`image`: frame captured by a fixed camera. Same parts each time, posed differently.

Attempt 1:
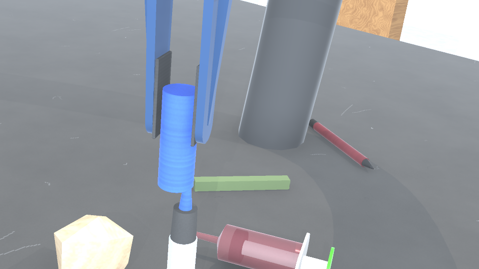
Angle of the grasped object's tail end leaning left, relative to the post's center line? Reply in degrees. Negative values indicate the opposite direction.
0
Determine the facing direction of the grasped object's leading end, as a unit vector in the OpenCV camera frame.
[-0.10, 0.91, 0.39]
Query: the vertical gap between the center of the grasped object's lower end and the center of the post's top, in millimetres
0.2 mm

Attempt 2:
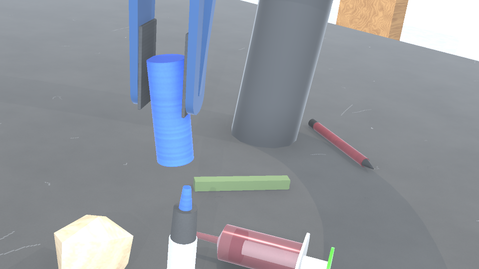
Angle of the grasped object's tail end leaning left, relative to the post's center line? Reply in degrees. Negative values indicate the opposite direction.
8
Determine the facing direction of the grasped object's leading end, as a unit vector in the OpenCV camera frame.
[0.04, 0.93, 0.36]
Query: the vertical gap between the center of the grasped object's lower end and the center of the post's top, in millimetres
13.0 mm

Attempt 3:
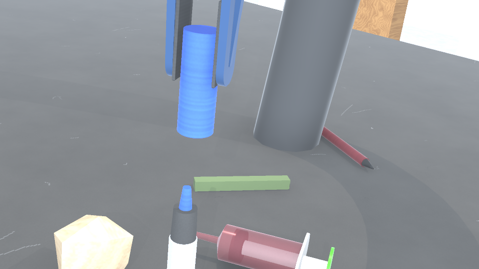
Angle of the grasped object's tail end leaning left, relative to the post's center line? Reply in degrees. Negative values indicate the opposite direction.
0
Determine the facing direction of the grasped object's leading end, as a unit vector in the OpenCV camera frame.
[-0.10, 0.91, 0.39]
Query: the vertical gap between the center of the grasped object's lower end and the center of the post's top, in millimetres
24.6 mm

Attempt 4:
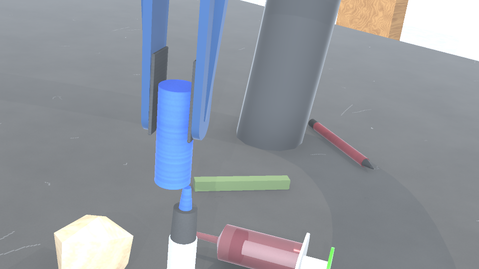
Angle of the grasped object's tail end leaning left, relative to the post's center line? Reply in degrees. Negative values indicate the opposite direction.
0
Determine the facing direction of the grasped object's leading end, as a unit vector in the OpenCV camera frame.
[-0.10, 0.91, 0.41]
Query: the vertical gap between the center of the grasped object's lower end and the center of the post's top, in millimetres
2.2 mm

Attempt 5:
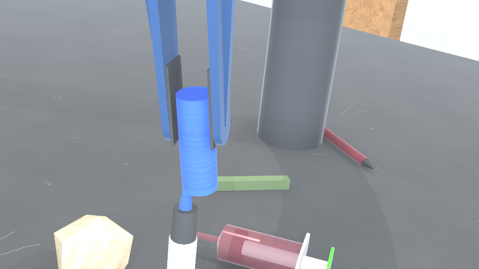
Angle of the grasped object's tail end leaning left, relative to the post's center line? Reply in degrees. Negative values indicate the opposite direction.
7
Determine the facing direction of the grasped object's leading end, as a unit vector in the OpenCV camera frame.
[0.01, 0.89, 0.45]
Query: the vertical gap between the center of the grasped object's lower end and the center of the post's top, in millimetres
1.1 mm

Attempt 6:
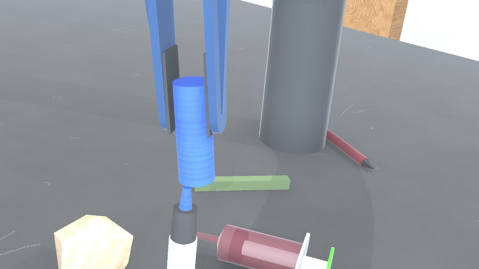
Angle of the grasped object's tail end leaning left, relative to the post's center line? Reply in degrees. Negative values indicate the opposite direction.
7
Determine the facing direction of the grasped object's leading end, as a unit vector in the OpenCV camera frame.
[0.02, 0.93, 0.37]
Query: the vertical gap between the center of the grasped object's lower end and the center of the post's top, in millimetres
4.6 mm

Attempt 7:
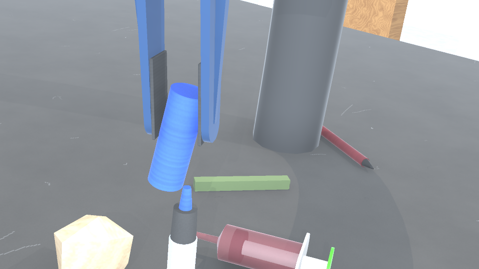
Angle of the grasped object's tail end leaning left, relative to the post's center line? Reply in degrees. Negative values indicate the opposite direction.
-10
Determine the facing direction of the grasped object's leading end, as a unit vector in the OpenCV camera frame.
[-0.28, 0.87, 0.40]
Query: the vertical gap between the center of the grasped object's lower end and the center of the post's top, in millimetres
1.5 mm

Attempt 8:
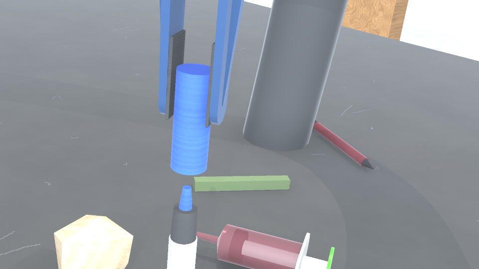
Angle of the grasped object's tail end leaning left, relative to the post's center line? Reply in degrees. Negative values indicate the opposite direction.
0
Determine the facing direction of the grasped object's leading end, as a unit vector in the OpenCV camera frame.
[-0.10, 0.91, 0.39]
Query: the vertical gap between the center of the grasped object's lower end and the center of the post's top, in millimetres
9.6 mm
